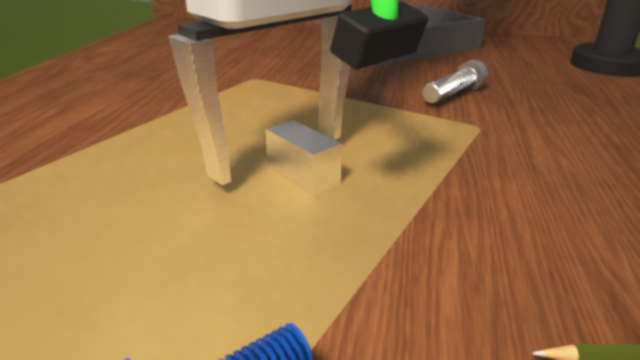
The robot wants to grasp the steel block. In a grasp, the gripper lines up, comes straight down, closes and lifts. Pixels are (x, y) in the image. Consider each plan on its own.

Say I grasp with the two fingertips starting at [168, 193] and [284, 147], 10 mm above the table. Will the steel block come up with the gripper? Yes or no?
No

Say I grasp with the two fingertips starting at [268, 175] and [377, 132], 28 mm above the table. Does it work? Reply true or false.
true

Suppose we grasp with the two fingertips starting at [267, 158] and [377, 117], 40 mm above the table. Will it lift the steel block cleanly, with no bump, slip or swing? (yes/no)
no

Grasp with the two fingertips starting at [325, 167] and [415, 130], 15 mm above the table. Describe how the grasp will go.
A finger hits the steel block on the way in.

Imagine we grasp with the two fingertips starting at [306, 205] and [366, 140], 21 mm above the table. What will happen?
It slips out as the fingers close.

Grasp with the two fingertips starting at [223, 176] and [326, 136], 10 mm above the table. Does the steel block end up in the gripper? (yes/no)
yes

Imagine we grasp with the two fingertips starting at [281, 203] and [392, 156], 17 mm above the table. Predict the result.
The fingers miss it, and close on air.

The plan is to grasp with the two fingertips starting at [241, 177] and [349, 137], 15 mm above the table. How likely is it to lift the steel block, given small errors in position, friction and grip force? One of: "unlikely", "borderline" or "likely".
likely
